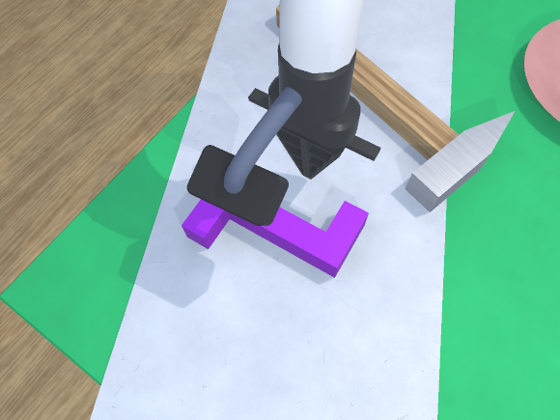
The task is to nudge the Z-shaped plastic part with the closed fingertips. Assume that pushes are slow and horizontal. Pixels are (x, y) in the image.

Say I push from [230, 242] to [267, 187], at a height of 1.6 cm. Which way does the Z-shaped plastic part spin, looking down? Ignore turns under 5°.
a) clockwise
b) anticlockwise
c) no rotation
a
